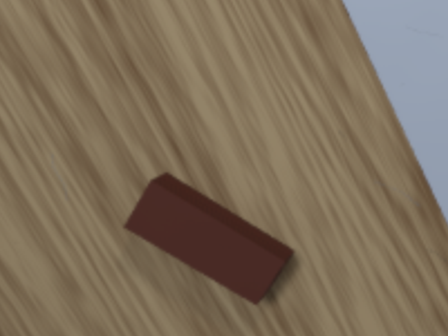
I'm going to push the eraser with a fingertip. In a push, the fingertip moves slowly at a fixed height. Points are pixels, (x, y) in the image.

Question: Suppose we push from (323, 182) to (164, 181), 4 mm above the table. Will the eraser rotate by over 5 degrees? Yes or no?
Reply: Yes

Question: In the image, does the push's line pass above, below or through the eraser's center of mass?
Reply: Above it

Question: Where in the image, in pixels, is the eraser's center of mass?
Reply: (211, 239)

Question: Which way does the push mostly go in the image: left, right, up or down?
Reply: left
